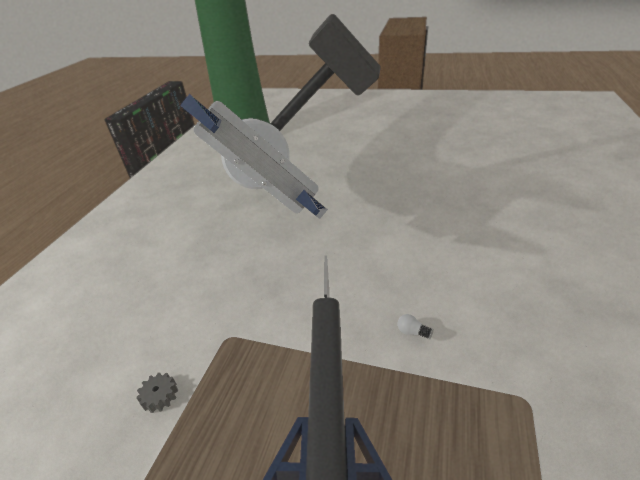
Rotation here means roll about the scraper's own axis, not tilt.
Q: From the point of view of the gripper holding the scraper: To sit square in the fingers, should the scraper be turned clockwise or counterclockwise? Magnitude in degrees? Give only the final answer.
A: clockwise, 4.0°
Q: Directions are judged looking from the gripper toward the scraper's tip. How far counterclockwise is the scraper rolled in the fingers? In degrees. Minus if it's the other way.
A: 4.0
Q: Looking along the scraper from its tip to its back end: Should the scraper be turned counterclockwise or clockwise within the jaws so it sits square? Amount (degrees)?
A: counterclockwise, 4.0°
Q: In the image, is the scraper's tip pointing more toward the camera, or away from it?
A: away
